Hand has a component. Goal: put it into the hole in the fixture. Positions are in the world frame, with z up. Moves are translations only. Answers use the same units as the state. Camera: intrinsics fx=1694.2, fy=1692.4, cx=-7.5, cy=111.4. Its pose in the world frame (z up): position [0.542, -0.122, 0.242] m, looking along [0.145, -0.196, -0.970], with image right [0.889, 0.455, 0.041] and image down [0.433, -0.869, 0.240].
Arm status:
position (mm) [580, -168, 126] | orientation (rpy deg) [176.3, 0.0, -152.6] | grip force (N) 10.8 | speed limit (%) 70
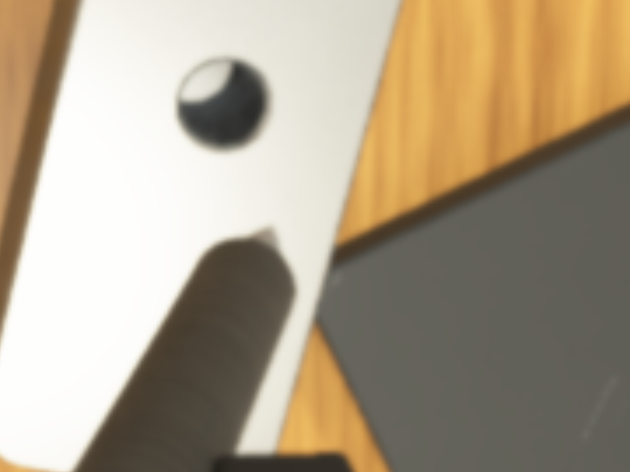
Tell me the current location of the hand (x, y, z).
[580, -168, 126]
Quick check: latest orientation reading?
[176.3, 0.0, -152.6]
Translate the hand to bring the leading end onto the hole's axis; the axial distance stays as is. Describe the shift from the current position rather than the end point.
[-2, 5, 0]
